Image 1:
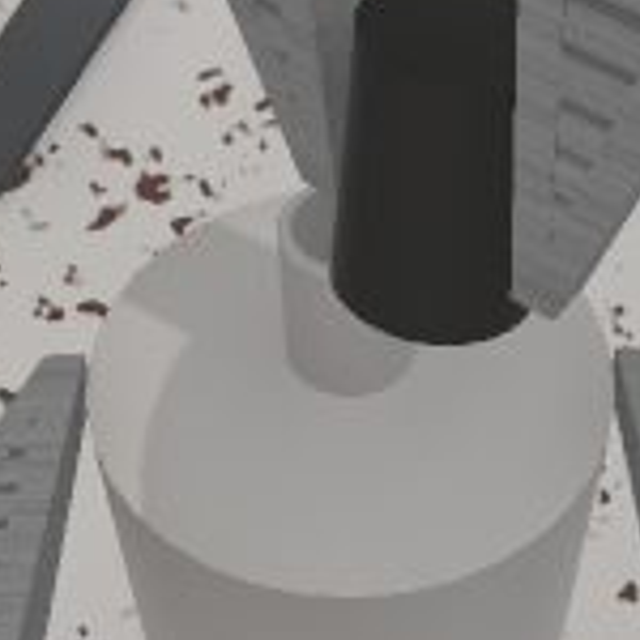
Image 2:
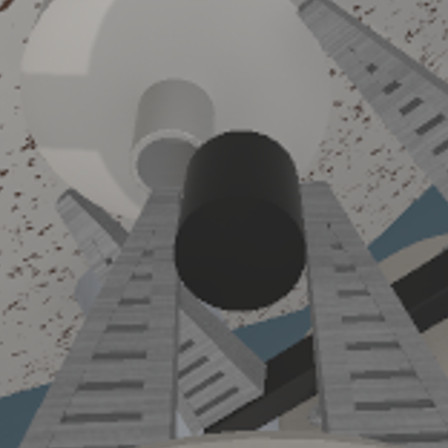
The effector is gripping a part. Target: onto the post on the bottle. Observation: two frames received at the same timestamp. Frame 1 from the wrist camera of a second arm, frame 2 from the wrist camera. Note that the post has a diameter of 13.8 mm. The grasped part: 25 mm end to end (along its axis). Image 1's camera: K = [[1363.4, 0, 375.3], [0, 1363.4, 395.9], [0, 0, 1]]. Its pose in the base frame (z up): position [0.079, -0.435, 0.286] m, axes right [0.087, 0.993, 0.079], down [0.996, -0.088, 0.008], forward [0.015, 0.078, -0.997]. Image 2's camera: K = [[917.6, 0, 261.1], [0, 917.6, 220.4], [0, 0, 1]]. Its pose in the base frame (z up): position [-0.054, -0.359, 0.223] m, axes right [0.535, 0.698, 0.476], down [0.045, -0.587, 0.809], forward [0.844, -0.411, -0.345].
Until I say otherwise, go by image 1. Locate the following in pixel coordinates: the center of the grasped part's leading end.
[432, 280]
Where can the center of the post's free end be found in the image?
[349, 224]
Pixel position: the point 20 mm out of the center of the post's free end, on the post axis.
[347, 51]
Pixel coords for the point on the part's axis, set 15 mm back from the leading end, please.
[455, 137]
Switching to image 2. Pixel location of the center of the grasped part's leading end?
[241, 182]
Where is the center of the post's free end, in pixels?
[171, 167]
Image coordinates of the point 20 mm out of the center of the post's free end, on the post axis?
[164, 242]
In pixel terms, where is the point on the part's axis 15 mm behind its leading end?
[240, 223]
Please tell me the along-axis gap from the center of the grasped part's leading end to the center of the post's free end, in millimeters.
2 mm
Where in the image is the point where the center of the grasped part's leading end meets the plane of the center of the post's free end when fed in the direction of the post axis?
[241, 176]
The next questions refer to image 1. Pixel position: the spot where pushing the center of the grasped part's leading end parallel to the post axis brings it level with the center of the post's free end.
[431, 294]
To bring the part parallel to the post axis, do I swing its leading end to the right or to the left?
Right
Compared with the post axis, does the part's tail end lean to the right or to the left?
Right
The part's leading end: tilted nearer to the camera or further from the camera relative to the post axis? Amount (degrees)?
Nearer, 9 degrees
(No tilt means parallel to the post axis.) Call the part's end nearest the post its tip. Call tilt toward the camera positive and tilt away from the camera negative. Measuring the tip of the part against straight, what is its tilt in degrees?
+9°
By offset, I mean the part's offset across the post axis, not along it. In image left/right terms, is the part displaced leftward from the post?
No
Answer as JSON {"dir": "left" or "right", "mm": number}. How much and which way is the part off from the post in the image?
{"dir": "right", "mm": 8}
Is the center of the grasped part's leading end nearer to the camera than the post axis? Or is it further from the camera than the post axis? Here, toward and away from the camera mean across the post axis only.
Nearer
